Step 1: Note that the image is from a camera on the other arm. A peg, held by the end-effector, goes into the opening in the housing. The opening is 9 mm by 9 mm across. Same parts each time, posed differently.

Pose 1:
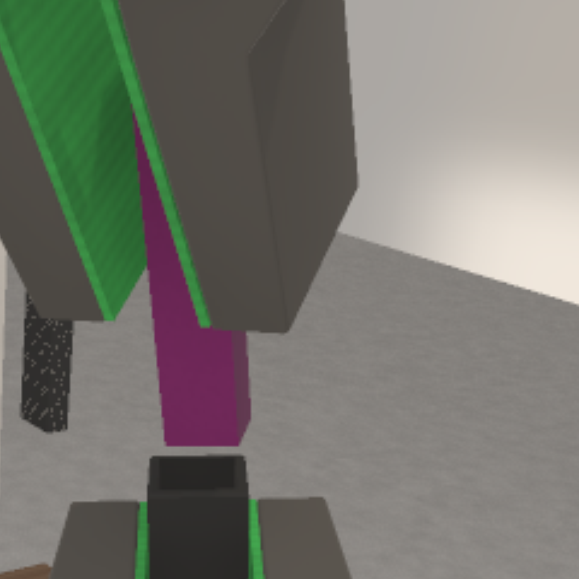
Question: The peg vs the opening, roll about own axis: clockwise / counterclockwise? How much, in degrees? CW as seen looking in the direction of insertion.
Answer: Clockwise, 12.2°
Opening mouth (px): x=197, y=473
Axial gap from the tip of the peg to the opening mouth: 4.6 mm

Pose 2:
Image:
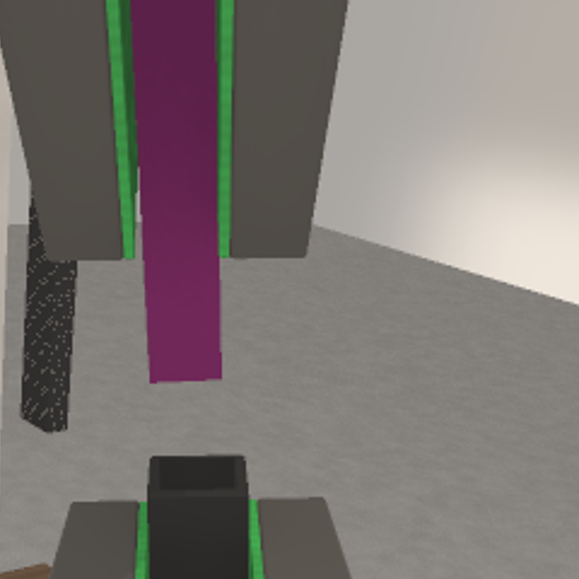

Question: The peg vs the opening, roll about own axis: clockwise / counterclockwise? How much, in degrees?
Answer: Counterclockwise, 3.4°
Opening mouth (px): x=197, y=473
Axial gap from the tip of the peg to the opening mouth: 8.6 mm

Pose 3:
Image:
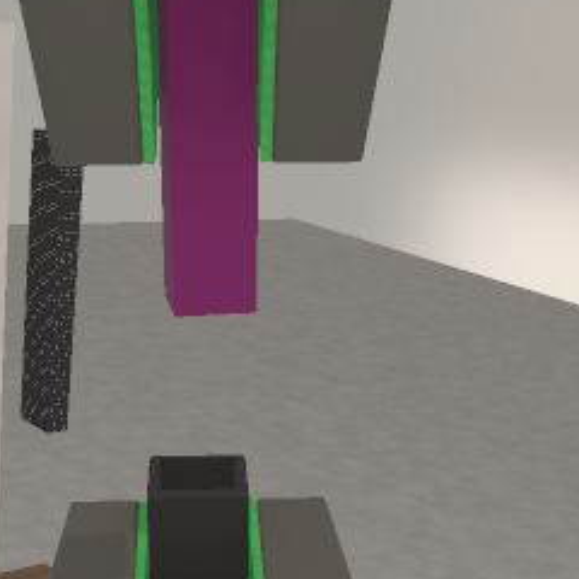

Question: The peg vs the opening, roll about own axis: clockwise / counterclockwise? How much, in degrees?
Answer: Counterclockwise, 7.6°
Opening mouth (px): x=197, y=473
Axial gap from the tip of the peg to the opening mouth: 20.5 mm

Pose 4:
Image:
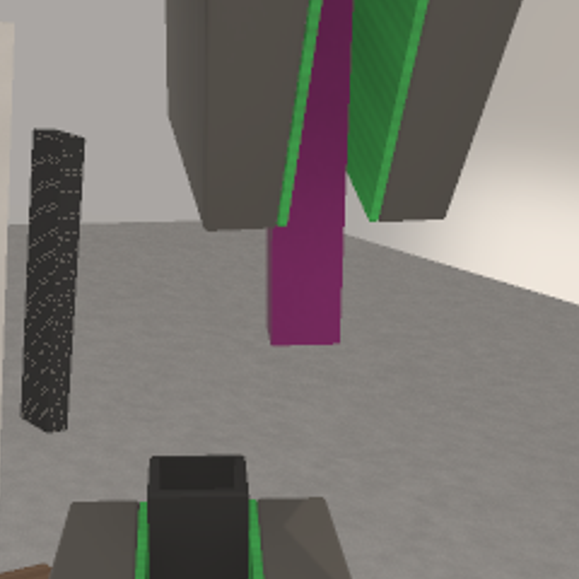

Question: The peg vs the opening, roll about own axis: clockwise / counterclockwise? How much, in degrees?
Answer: Counterclockwise, 0.6°
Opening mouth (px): x=197, y=473
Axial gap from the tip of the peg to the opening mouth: 10.2 mm

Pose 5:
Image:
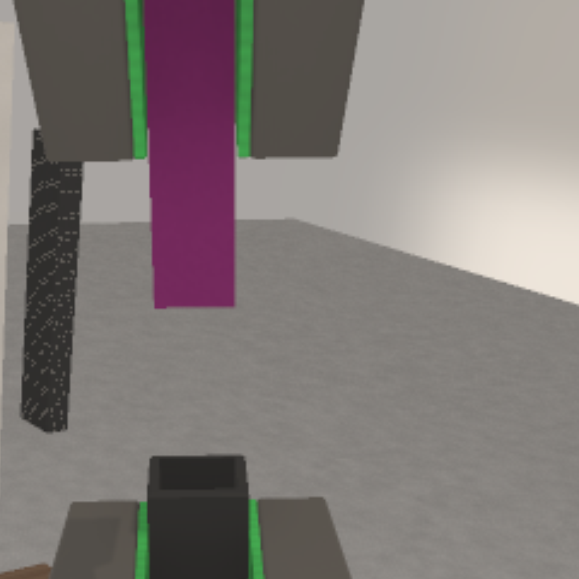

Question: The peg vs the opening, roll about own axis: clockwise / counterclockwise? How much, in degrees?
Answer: 0.0°
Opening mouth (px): x=197, y=473
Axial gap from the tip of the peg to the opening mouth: 20.4 mm

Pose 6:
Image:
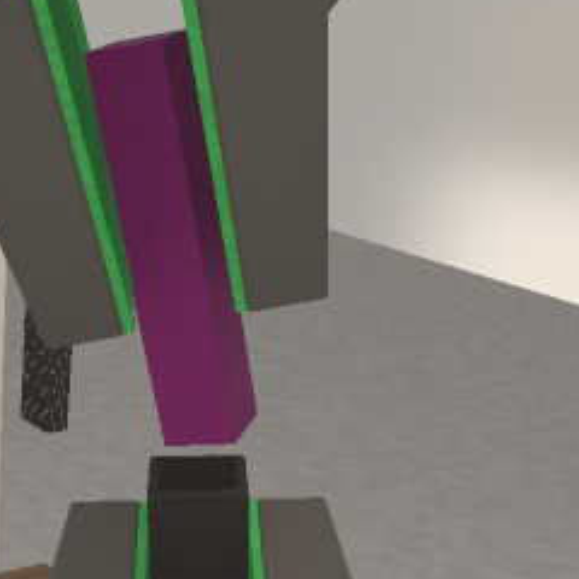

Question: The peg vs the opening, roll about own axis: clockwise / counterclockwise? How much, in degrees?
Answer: Clockwise, 20.4°
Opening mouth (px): x=197, y=473
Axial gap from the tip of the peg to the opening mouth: 5.0 mm

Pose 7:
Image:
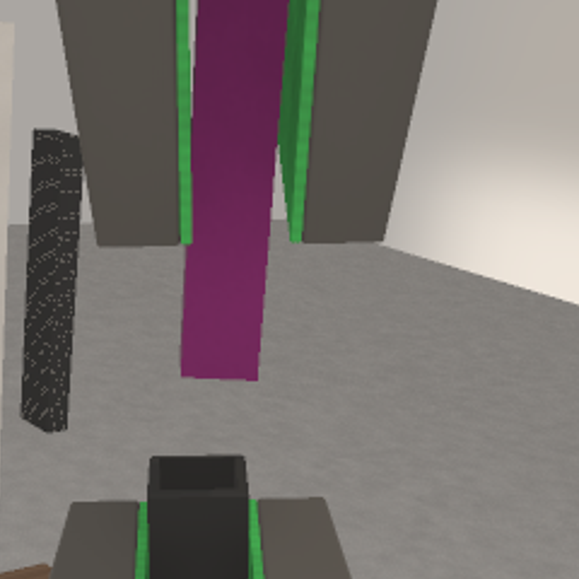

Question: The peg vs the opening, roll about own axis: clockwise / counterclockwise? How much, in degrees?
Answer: Counterclockwise, 0.9°
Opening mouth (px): x=197, y=473
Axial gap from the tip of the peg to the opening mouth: 11.8 mm

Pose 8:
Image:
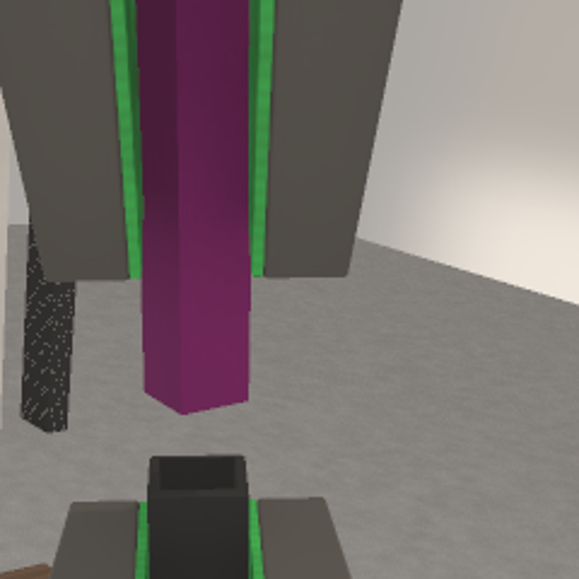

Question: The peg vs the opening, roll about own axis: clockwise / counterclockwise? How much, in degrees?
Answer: Counterclockwise, 30.1°
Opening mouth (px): x=197, y=473
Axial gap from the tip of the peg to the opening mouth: 9.8 mm
